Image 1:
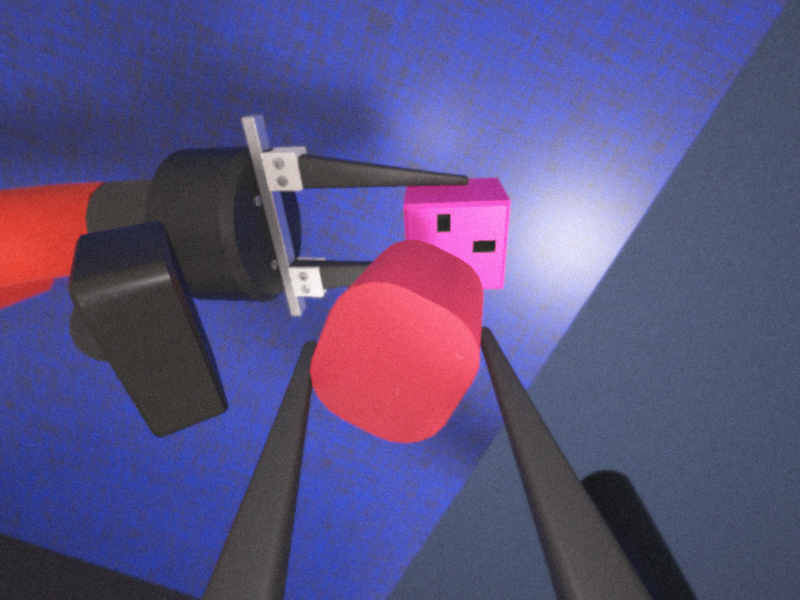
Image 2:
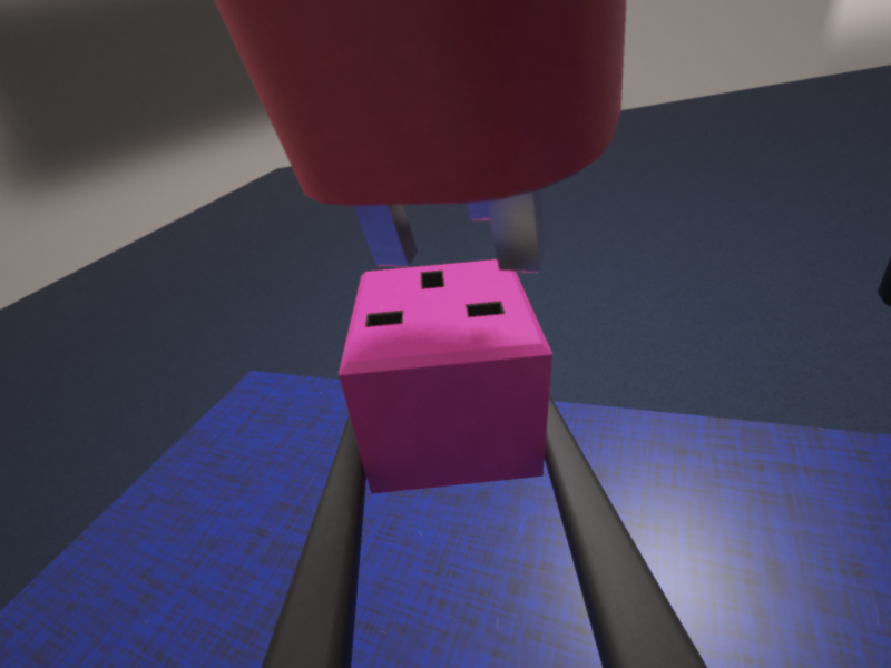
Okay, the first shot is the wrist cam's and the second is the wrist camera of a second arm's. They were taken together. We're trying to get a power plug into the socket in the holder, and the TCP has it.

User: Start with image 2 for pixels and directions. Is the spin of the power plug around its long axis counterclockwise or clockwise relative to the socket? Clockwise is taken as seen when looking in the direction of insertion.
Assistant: Clockwise
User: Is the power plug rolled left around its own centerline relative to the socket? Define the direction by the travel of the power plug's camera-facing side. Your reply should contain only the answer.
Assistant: Yes
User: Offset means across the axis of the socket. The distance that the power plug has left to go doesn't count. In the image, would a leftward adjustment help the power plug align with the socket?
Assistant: Yes
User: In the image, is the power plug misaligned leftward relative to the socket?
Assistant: No
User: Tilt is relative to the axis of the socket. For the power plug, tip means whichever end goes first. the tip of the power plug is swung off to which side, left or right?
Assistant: right
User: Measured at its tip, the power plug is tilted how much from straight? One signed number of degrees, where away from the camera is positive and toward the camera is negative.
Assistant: +9°
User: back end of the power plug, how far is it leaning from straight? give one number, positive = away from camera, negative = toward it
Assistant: -9°
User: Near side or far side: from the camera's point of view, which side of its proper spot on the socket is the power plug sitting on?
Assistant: Near side
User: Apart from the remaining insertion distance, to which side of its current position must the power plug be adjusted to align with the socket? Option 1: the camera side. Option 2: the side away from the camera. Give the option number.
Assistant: 2
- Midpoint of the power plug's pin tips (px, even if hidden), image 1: [424, 290]
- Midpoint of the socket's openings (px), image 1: [466, 247]
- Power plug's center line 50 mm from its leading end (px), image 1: [396, 354]
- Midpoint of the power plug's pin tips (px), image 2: [474, 231]
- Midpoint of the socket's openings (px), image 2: [433, 293]
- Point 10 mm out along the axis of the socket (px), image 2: [429, 253]
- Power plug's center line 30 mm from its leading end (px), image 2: [434, 30]
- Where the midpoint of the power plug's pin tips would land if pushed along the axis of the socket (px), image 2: [478, 330]
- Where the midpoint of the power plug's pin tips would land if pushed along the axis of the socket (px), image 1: [425, 266]
